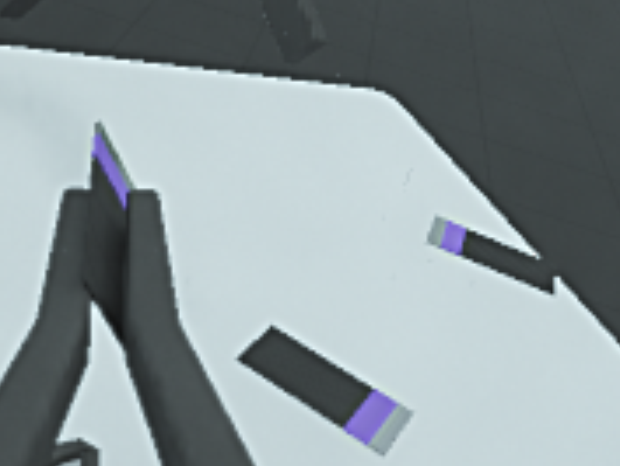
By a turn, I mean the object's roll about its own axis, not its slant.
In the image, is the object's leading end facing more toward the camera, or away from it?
Away

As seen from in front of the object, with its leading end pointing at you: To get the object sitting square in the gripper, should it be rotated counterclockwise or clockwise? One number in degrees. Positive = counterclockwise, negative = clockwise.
25

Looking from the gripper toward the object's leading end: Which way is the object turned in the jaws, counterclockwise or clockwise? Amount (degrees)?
Counterclockwise, 25 degrees

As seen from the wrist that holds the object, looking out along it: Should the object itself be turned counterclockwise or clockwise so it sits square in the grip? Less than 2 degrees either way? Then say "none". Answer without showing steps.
Clockwise
